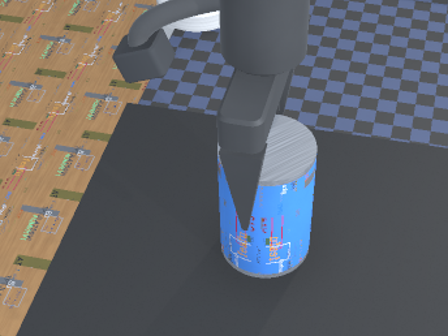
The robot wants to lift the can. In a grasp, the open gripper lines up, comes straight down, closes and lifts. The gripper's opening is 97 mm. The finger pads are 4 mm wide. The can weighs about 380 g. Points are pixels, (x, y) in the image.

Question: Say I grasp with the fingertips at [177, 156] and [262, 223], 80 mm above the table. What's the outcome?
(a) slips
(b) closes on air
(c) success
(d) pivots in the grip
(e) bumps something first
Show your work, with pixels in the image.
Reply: Way in: clear.
The fingers overlap it by 30 mm from their tips.
They meet a corner or a slope.
That's too steep for friction to hold.
Answer: a
